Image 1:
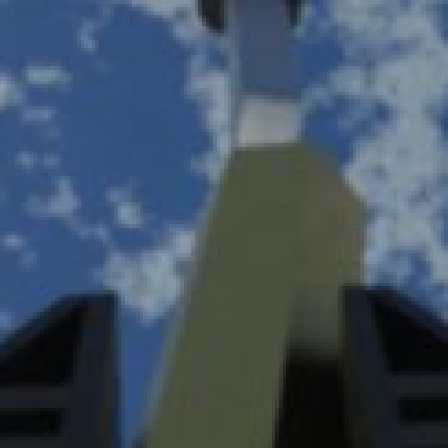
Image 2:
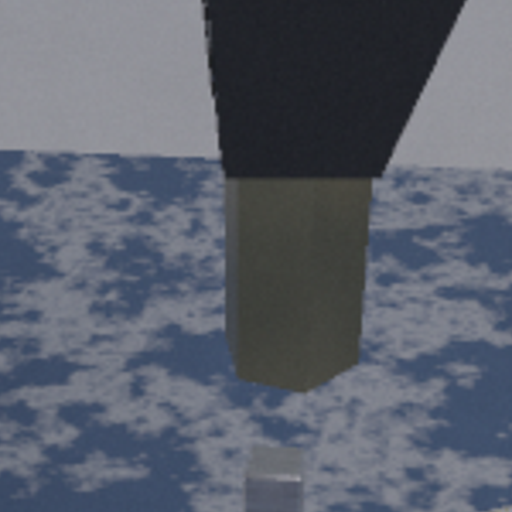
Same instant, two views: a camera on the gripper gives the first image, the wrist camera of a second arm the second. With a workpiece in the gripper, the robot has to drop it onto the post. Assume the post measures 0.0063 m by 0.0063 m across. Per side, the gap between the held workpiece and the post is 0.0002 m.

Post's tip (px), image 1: (268, 132)
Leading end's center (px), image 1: (283, 211)
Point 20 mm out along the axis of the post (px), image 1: (280, 239)
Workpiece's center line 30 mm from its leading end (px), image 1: (244, 430)
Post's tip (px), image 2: (275, 460)
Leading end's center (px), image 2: (291, 352)
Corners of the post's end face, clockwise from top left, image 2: (252, 445), (302, 448), (298, 475), (247, 472)
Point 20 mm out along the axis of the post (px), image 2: (280, 291)
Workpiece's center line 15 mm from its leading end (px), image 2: (295, 225)
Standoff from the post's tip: 12.8 mm
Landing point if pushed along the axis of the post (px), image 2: (287, 456)
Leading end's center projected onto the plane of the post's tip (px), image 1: (275, 145)
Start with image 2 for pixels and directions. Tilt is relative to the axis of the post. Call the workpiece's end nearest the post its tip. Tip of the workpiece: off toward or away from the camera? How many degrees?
Away, 8°
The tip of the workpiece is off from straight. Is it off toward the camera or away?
away
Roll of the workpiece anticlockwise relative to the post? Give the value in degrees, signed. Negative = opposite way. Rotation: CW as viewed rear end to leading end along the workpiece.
-13
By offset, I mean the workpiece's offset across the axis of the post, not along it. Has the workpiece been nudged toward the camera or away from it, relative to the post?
Away from it
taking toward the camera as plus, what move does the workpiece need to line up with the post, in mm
+0.8 mm
